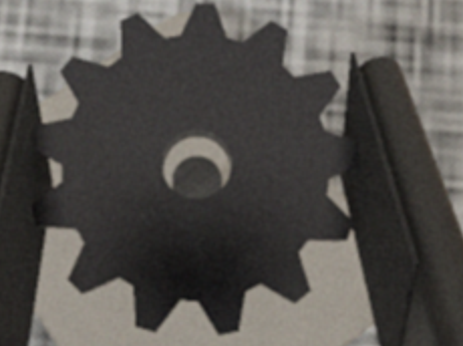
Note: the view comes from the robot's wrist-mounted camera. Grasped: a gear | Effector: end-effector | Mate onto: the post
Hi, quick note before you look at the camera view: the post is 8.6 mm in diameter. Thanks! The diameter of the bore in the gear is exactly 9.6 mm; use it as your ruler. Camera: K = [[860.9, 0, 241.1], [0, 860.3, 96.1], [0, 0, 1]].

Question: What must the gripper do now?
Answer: It's lined up and straight, so push it straight on.
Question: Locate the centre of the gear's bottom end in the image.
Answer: [196, 169]
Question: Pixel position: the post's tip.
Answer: [197, 180]
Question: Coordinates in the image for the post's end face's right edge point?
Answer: [222, 180]
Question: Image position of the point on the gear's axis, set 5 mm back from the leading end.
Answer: [196, 165]
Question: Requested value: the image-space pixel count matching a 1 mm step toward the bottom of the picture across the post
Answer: 5.9
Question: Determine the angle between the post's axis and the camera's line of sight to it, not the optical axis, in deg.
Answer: 5°
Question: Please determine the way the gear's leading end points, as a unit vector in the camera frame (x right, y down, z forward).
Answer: [-0.05, 0.19, 0.98]
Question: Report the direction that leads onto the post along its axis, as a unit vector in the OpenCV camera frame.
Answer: [-0.05, 0.19, 0.98]
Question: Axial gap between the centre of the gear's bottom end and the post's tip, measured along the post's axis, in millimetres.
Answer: Hard to tell from nearly end-on: probably 11 to 27 mm. A side view would settle it.
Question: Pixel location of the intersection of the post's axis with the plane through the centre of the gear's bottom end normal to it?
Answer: [197, 168]
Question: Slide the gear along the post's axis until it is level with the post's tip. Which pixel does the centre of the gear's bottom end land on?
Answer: [196, 181]
